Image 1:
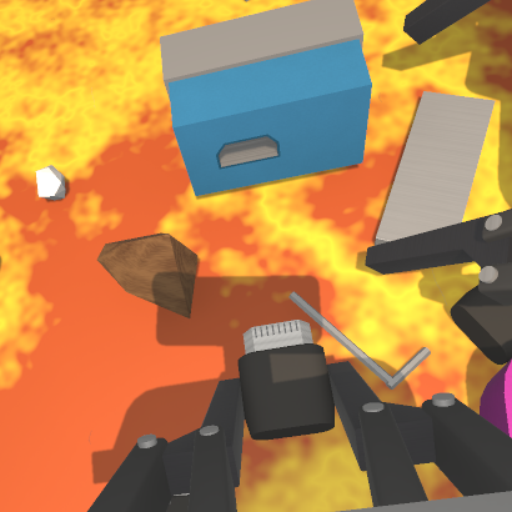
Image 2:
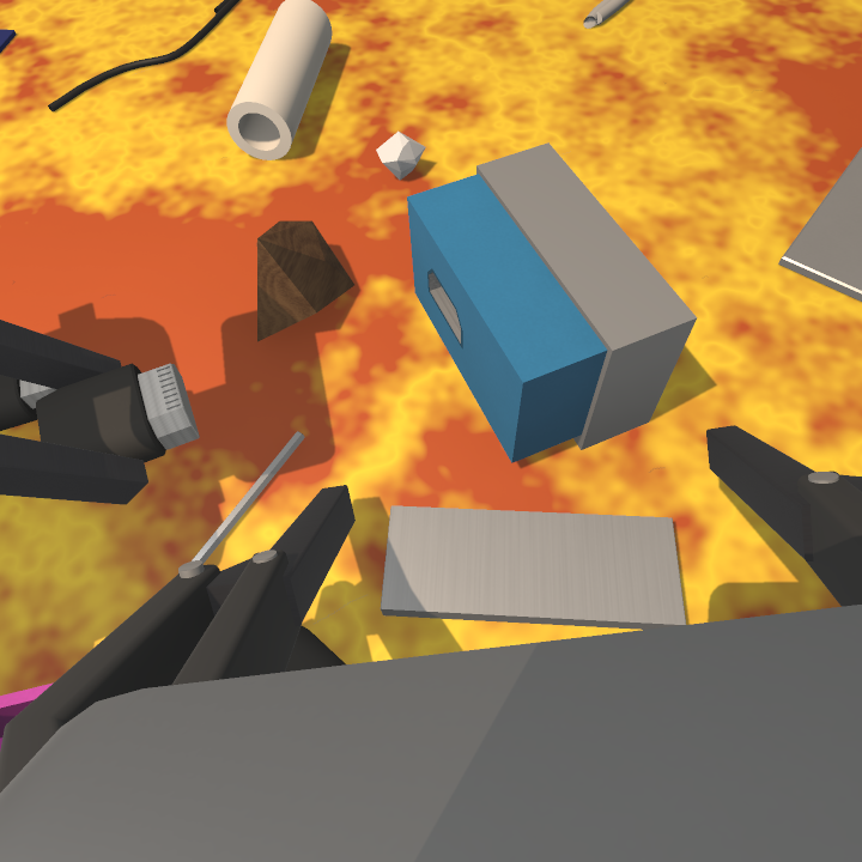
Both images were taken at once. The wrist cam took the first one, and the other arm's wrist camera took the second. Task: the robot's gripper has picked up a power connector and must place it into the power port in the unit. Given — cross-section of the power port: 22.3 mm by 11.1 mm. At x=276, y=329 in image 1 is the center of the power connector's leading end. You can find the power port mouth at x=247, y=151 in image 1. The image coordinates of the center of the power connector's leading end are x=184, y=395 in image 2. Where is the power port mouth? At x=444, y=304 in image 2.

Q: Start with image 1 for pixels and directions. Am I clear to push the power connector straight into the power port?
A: Yes. It's lined up and straight, so guide it straight in.
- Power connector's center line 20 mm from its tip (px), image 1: x=285, y=387
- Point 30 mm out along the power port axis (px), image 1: x=258, y=216
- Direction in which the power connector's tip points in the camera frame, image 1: [-0.10, -0.92, 0.38]
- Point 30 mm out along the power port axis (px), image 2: x=344, y=339
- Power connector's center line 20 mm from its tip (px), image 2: x=108, y=423
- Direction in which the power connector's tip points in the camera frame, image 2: [0.92, -0.36, 0.17]
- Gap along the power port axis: 74.9 mm
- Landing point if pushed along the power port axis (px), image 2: x=444, y=303
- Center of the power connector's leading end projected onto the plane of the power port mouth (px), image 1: x=247, y=150
